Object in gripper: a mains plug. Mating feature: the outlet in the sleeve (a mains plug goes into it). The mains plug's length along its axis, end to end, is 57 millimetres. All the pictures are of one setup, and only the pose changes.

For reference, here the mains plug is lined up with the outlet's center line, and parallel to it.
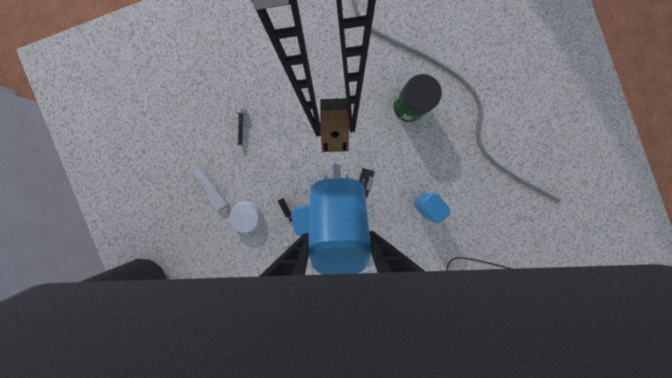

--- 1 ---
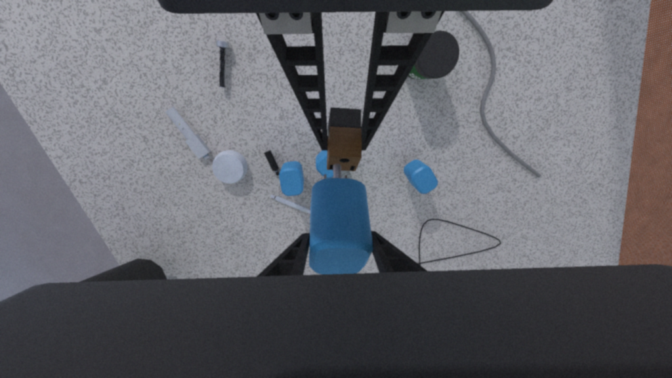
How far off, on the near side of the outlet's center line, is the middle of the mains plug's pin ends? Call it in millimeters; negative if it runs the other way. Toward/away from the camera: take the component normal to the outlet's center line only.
-3

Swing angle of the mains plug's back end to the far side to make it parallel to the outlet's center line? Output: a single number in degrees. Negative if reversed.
18.8

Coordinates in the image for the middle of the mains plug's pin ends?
(335, 172)

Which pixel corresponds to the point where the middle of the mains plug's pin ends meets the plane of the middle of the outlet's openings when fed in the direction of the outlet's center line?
(336, 166)

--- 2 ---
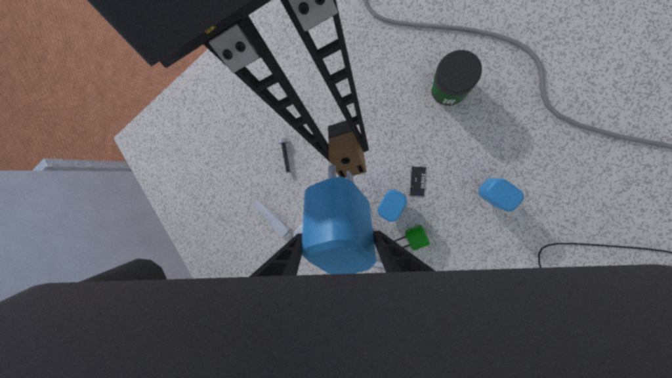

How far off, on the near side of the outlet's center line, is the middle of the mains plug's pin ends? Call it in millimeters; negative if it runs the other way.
6

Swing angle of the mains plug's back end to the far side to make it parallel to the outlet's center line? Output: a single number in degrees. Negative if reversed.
-0.2

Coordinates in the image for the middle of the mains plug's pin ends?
(336, 172)

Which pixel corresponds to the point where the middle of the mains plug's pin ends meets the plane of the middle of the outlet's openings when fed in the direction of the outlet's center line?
(336, 161)

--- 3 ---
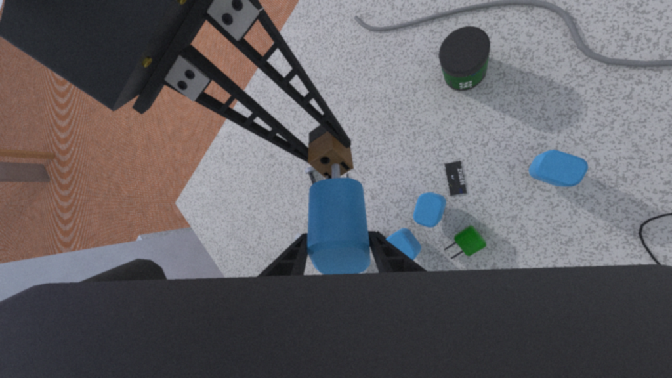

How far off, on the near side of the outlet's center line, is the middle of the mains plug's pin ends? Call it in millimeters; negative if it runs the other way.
-4

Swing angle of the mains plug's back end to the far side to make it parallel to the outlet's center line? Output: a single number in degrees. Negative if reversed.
-7.7

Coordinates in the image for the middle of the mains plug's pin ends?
(336, 172)

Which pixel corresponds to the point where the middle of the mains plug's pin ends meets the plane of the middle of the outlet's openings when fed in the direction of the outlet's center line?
(336, 170)

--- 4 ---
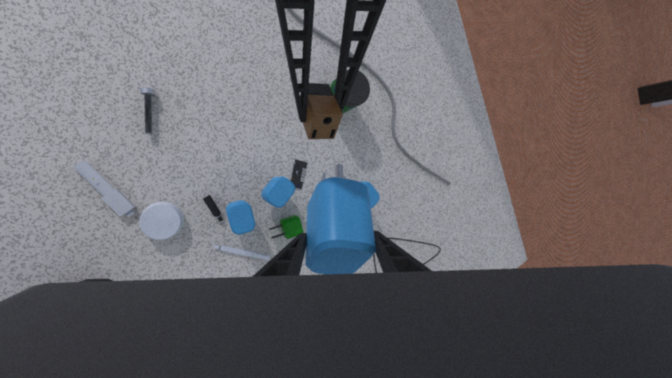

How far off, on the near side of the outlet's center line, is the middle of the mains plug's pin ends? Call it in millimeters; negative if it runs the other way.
-7

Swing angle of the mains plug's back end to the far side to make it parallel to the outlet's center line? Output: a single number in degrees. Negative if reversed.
7.4

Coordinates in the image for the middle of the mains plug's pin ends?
(335, 172)

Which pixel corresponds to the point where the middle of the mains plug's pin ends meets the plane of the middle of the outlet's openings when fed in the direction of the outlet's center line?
(322, 137)

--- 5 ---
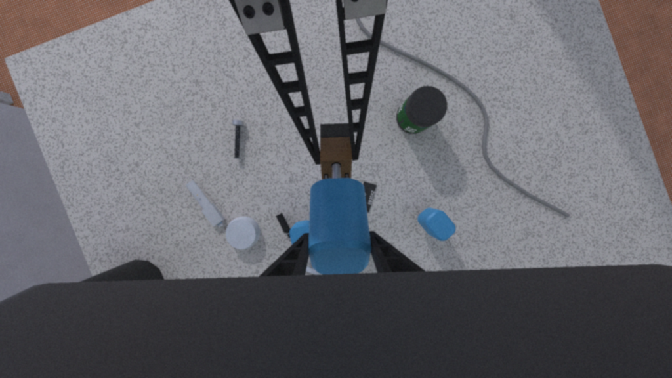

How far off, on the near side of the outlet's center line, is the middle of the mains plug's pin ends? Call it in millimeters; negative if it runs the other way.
0

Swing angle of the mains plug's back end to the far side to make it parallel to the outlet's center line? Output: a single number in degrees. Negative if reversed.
0.0

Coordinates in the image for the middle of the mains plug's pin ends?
(336, 172)

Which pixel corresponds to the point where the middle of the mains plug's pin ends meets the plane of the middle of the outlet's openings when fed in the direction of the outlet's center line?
(336, 171)

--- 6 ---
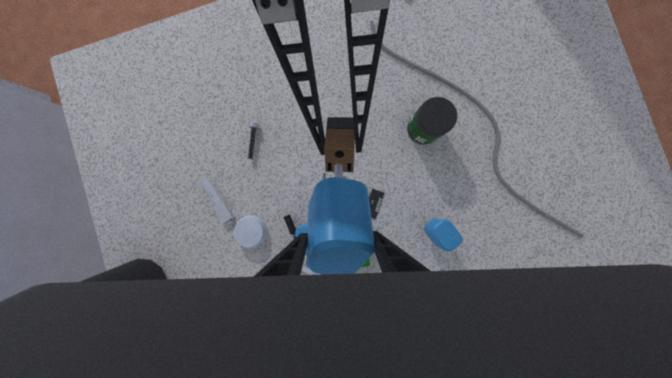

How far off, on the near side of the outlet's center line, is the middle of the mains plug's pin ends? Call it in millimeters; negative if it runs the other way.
1

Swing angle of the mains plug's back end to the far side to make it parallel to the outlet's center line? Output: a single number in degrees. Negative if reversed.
-3.4

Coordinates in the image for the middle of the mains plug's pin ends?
(335, 172)

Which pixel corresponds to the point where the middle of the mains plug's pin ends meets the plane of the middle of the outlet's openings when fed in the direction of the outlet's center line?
(336, 160)

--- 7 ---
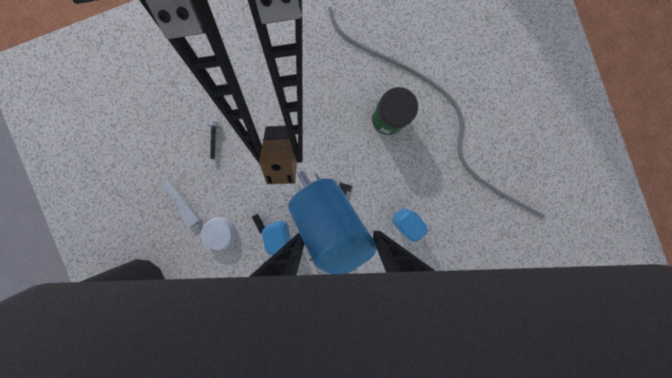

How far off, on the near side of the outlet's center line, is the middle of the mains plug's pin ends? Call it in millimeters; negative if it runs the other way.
4

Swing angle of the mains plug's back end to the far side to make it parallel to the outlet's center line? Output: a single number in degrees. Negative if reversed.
5.0

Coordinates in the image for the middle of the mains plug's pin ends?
(305, 178)

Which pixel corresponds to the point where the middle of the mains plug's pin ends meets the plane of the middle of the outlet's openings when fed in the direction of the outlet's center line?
(305, 172)
